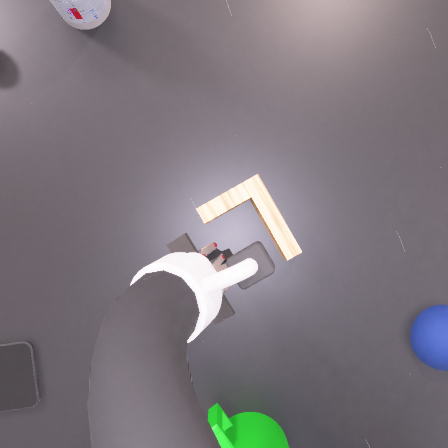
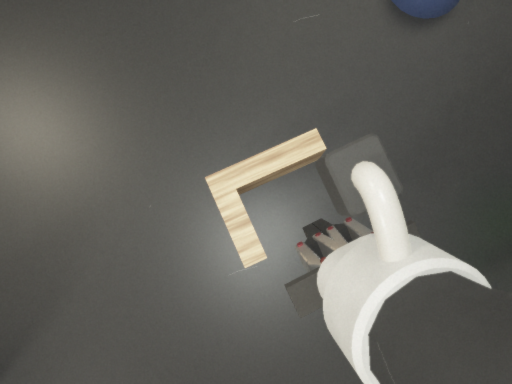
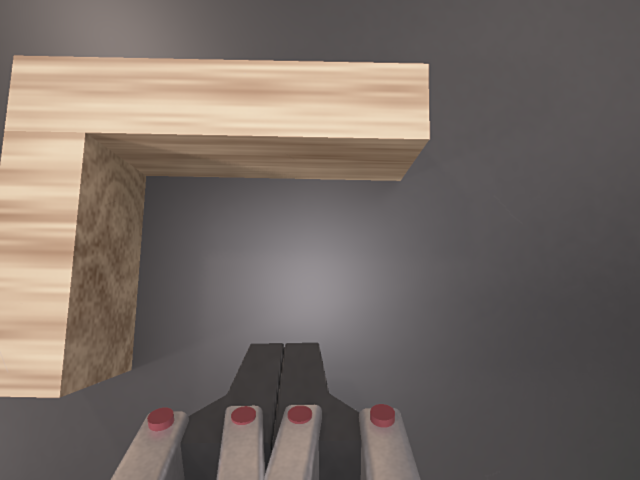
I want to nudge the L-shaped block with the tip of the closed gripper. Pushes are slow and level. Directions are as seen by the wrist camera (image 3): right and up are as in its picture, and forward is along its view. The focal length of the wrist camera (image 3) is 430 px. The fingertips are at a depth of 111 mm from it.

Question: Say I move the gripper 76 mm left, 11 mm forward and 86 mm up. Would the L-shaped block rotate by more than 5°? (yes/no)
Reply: yes
